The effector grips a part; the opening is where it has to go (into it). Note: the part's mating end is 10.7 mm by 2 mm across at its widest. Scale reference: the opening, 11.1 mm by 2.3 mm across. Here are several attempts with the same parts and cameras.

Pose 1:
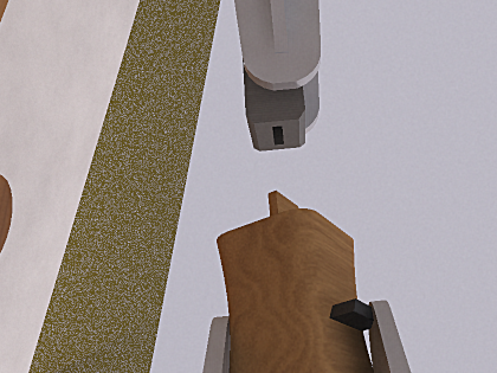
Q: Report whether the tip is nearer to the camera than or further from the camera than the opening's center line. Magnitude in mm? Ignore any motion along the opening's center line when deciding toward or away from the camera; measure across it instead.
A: 0 mm
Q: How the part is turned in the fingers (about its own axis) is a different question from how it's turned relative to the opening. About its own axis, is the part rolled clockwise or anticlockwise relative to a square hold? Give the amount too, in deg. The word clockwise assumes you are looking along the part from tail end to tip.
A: 26° anticlockwise
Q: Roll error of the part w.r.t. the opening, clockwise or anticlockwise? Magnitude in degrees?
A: 26° anticlockwise
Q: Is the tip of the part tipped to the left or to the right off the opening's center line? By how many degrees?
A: 2° left
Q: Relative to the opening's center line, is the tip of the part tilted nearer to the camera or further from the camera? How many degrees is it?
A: 10° further
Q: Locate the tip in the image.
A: (283, 199)
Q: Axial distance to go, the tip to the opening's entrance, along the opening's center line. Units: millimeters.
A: 15 mm

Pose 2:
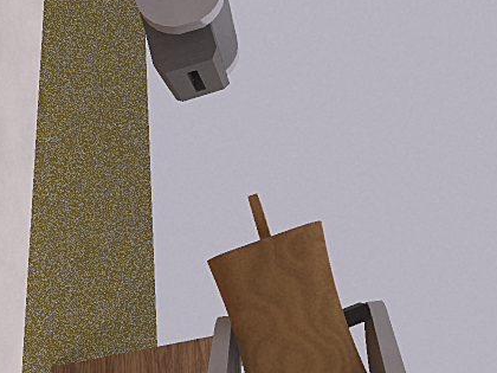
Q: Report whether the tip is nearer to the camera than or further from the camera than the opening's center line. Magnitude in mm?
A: 2 mm further
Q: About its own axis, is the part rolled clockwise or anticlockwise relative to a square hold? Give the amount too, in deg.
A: 0°
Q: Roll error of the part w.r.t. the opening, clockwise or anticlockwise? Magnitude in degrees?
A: 0°
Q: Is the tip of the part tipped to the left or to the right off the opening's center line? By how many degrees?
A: 0°
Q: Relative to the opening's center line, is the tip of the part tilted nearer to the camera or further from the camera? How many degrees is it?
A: 0°
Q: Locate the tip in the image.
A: (254, 199)
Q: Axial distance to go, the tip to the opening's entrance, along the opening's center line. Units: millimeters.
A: 29 mm

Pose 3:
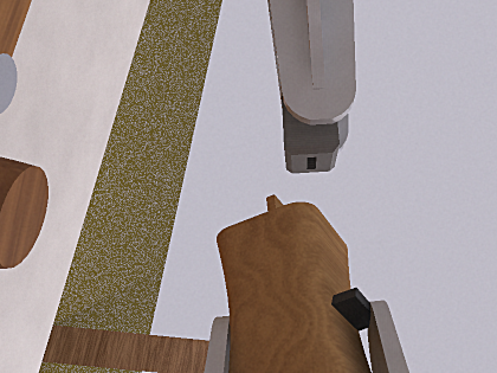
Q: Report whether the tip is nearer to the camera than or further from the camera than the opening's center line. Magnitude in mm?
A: 8 mm nearer
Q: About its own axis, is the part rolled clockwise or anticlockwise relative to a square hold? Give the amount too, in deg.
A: 21° anticlockwise
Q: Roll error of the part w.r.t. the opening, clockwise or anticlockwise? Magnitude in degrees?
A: 21° anticlockwise
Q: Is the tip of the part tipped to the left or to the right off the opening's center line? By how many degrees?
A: 6° left
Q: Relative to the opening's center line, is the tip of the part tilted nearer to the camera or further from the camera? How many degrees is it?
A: 22° further
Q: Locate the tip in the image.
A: (280, 206)
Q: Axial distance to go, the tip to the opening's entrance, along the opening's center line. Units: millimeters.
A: 12 mm

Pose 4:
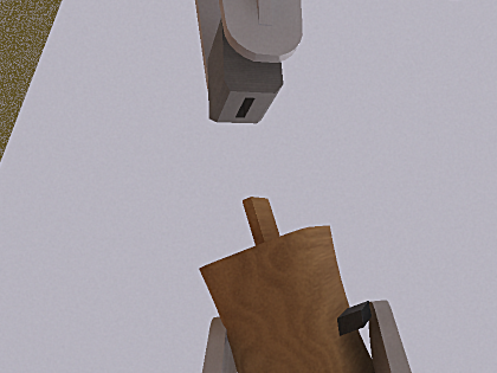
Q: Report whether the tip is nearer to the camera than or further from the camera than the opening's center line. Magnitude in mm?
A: 4 mm nearer
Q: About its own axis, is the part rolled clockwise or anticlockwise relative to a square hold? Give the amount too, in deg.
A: 16° anticlockwise
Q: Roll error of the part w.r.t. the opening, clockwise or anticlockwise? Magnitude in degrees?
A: 35° anticlockwise
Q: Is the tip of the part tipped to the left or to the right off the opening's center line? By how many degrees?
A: 13° left
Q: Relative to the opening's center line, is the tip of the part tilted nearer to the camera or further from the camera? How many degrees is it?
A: 6° nearer
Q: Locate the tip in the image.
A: (255, 199)
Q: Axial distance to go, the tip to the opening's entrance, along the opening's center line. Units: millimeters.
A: 23 mm

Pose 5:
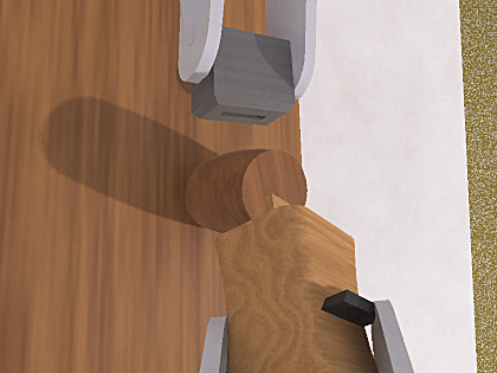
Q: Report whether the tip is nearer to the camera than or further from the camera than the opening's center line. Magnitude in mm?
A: 4 mm further
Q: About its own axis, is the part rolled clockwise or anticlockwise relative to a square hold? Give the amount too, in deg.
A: 32° anticlockwise
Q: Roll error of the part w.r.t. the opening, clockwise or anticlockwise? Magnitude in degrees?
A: 26° clockwise
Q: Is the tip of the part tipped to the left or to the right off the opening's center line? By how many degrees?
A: 2° left
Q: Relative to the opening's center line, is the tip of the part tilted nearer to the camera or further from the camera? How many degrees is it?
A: 22° further
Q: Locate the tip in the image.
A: (282, 203)
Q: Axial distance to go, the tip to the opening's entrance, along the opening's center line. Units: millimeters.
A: 20 mm

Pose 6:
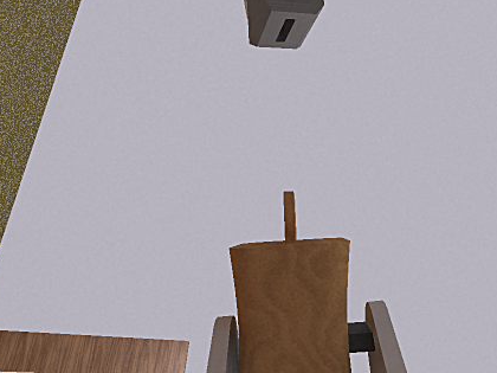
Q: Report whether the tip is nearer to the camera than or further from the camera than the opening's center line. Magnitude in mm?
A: 0 mm
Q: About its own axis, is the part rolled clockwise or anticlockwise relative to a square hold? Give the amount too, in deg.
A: 1° anticlockwise
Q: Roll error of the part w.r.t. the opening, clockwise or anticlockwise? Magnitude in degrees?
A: 16° anticlockwise
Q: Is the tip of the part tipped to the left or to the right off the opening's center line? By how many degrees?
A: 2° right
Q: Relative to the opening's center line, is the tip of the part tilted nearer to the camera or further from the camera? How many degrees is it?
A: 7° nearer
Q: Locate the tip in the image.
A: (289, 192)
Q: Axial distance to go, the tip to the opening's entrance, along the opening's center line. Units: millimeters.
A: 37 mm

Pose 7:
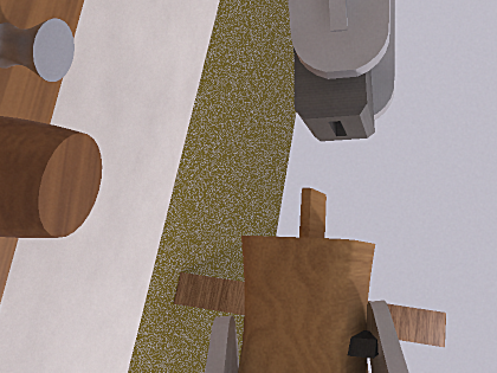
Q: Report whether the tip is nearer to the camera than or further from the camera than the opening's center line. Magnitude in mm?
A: 10 mm further
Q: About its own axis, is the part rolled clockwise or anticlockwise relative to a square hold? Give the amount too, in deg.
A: 19° anticlockwise
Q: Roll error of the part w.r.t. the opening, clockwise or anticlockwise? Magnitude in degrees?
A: 7° anticlockwise
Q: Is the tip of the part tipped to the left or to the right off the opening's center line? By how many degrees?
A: 4° right
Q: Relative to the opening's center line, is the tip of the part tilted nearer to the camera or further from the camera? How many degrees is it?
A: 2° nearer
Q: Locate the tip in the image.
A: (314, 191)
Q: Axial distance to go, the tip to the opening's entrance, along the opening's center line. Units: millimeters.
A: 10 mm
